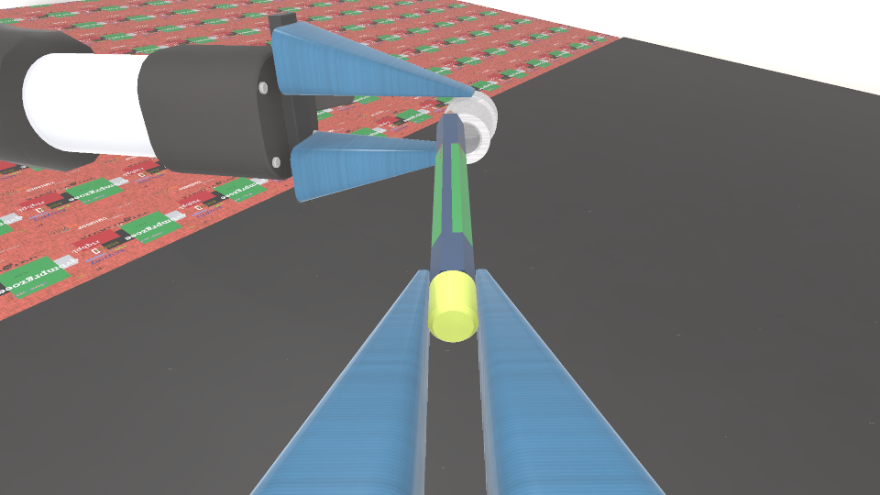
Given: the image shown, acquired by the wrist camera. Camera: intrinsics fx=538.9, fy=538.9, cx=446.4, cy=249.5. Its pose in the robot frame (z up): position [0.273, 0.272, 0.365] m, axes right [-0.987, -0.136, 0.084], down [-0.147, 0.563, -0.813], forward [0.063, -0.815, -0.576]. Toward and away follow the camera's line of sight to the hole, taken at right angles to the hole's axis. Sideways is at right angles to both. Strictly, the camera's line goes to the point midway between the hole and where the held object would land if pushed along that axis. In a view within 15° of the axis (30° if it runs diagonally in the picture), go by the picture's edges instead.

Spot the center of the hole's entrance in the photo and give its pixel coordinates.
[464, 139]
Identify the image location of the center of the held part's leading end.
[450, 111]
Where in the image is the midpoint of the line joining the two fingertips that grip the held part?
[452, 286]
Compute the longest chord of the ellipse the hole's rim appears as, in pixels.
32
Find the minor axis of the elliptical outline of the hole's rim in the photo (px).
30
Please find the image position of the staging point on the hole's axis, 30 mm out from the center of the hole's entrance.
[456, 164]
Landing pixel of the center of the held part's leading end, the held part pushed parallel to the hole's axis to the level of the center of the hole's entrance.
[450, 109]
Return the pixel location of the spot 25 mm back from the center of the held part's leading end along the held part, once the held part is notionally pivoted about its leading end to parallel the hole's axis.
[441, 129]
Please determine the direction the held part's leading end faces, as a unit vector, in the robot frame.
[0.13, -0.99, -0.04]
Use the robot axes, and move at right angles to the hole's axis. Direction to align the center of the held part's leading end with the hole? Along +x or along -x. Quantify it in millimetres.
6.7 mm -x
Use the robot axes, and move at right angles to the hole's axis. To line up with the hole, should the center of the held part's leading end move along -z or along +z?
-z
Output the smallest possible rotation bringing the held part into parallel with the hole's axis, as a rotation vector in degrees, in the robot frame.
[3, 1, -8]
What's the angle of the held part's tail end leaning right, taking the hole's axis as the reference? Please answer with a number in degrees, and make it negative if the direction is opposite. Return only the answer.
8
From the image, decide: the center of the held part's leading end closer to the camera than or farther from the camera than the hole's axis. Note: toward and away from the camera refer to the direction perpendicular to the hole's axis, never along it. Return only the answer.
closer
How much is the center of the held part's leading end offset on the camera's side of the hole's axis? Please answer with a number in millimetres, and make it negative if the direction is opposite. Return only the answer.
9.3
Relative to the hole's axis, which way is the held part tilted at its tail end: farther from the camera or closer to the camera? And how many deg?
1° farther
